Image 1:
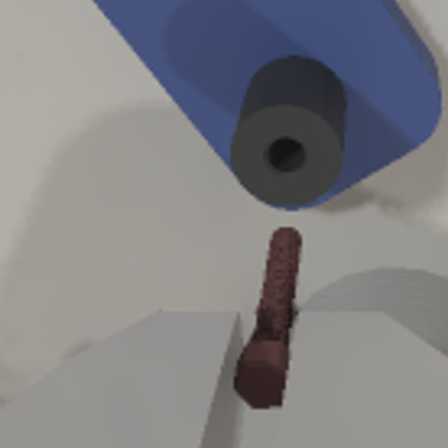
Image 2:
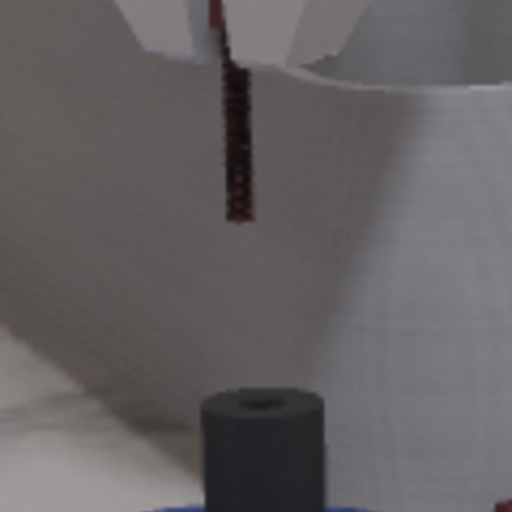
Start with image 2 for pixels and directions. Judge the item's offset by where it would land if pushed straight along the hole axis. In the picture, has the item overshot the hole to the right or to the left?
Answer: It has overshot to the left.
